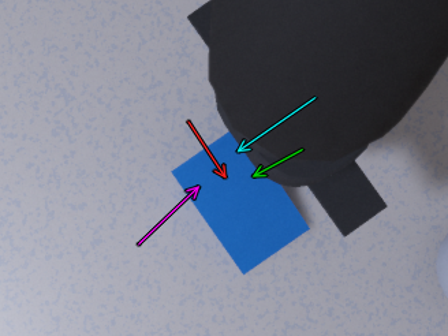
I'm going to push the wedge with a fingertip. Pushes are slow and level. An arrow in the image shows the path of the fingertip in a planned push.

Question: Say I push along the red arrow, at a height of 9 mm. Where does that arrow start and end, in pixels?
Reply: From [188, 121] to [225, 177]

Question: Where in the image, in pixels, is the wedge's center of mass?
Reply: [232, 187]

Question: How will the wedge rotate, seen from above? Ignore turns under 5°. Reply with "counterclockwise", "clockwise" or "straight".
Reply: straight
